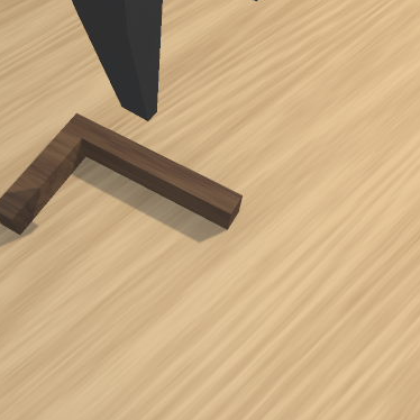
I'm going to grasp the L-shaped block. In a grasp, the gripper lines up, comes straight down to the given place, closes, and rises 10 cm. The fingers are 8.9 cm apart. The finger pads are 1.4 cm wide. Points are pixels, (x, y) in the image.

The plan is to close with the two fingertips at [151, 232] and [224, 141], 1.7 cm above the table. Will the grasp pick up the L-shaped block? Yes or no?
Yes
